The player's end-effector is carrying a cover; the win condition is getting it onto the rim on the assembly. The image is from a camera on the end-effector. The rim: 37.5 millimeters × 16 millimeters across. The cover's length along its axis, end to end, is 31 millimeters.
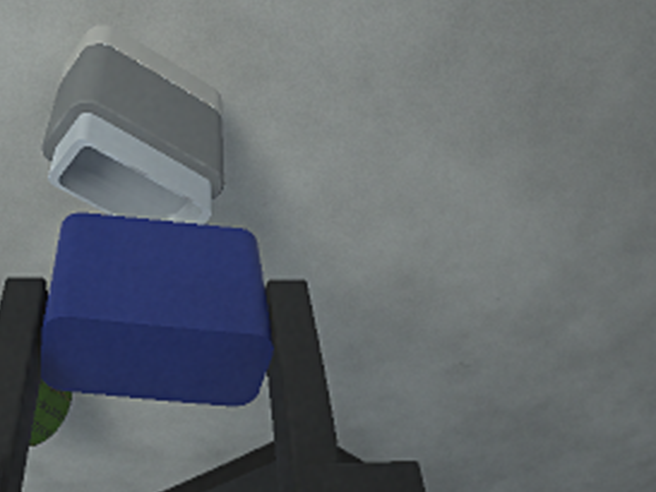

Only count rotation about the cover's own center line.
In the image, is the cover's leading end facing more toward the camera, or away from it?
Away

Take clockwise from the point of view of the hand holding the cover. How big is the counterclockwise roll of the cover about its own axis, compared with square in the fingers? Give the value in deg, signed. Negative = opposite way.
-7
